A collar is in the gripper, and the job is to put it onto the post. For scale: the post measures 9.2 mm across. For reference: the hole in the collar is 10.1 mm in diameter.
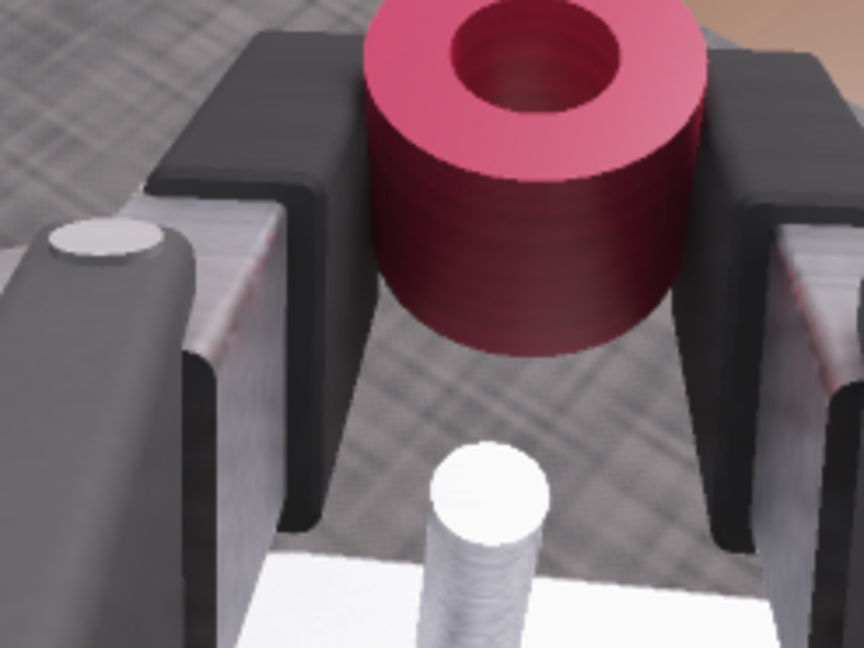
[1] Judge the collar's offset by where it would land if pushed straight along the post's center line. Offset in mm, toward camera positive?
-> 2.2 mm
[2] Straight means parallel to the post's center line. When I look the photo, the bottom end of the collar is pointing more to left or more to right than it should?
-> right
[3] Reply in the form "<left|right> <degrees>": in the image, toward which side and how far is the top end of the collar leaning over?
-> left 4
